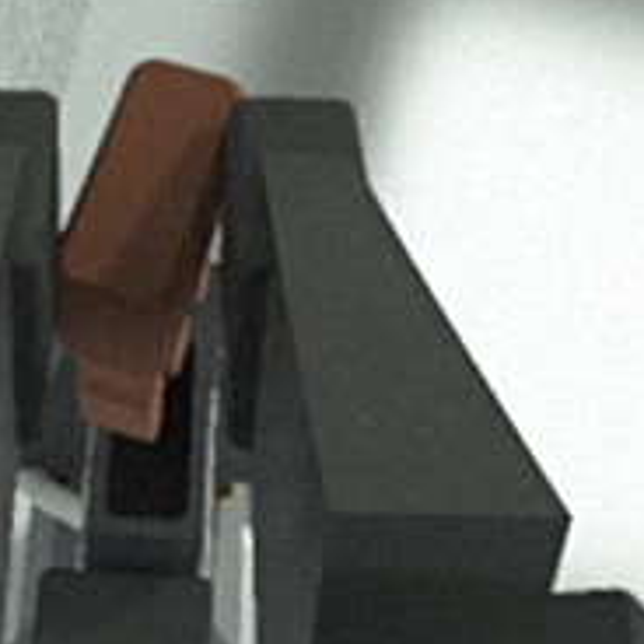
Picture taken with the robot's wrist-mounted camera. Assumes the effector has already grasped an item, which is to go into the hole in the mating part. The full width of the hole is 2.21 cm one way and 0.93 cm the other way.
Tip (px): (144, 350)
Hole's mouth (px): (151, 423)
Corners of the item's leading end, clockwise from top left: (137, 265), (206, 286), (152, 442), (79, 418)
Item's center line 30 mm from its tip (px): (150, 206)
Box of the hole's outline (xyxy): [102, 330, 197, 522]
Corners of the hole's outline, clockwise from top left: (117, 330), (197, 335), (188, 522), (102, 517)
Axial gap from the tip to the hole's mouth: 14.4 mm
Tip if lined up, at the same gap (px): (154, 371)
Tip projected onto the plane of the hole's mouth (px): (142, 403)
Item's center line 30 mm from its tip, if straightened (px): (150, 206)

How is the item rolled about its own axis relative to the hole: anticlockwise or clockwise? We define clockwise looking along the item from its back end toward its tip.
Clockwise

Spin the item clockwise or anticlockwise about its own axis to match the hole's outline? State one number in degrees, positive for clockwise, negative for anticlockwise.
-15

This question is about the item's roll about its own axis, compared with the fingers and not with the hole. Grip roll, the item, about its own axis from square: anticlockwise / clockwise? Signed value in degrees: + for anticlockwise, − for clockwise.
-17

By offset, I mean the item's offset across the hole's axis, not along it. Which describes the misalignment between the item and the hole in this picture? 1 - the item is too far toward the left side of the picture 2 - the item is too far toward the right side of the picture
1

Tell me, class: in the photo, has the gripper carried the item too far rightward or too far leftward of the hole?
It has carried it too far leftward.

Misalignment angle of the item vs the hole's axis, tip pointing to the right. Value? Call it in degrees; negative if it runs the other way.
0

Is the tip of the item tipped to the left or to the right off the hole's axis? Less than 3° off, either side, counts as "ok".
ok

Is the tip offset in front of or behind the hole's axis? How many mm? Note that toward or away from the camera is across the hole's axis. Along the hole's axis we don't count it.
Behind, 2.3 mm

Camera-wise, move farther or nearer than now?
Nearer
